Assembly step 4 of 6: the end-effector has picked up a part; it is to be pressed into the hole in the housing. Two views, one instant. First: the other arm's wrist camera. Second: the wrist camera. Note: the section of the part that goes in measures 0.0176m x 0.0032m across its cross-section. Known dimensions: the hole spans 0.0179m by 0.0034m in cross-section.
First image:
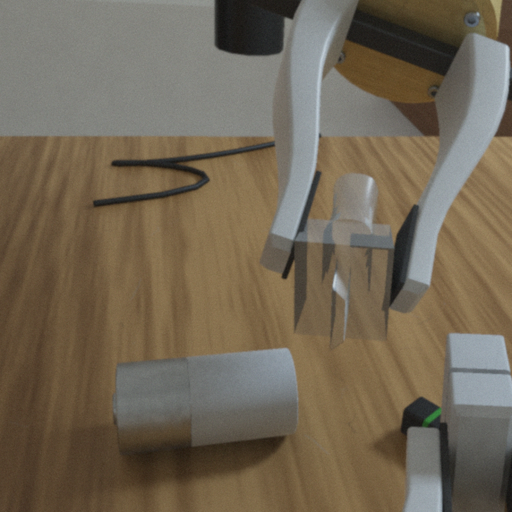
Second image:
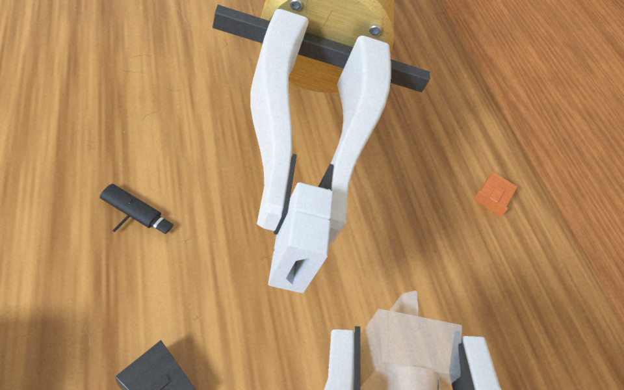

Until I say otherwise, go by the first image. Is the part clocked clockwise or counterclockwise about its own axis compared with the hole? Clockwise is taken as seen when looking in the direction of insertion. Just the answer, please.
Counterclockwise
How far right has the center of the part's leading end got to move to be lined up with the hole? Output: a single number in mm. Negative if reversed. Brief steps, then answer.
Leading end at (337,321), hole at (470,385)
Gap along the axis ≈ 8.1 mm
Pushed straight in, it lands at (333,342)
Its miss has a component of 137.8 px left
Scale that way ≈ 4.75 px/mm
Offset = 137.8 / 4.75 = 29.0 mm
Final answer: 29.0
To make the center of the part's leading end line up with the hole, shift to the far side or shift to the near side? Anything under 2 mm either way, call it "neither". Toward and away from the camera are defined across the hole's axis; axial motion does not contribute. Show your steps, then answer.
The first image: leading end at (337,321), hole at (470,385)
The second image: leading end at (399,304), hole at (296,271)
Let g be the gap along the axis, d the offset away from the first image's camera, and s the offset to the right in the first image
s ≈ -29.0 mm
In the first image it looks 16.1 mm out along the axis: 0.61 g - 0.78 d - 0.12 s = 16.1
In the second image it looks 5.4 mm out along the axis: 0.88 g + 0.47 d - 0.1 s = 5.4
Solving: g = 8.1 mm, d = -9.8 mm
Final answer: Far side
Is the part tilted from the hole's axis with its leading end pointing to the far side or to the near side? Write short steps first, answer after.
Leading end at (337,321)
30 mm back along its center line: (349,249)
If it were straight, that would be at (349,257)
The difference has a component of 8.7 px to the near side
At about 3.48 px/mm, that's 8.7 / 3.48 = 2.5 mm
Its tail end leans asin(2.5 / 30) = 5° that way, so its leading end points to the far side
Final answer: Far side
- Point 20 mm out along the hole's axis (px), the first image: (464,333)
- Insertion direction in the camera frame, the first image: [-0.06, 0.44, -0.89]
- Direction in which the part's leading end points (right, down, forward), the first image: [-0.06, 0.52, -0.85]
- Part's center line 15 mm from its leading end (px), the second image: (402,354)
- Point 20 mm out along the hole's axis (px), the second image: (287,335)
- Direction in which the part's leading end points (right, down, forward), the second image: [0.07, -0.74, 0.66]
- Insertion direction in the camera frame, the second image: [0.10, -0.79, 0.60]
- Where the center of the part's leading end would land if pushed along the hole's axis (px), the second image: (399,278)
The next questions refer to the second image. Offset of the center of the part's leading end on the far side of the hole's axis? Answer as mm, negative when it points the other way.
-0.1
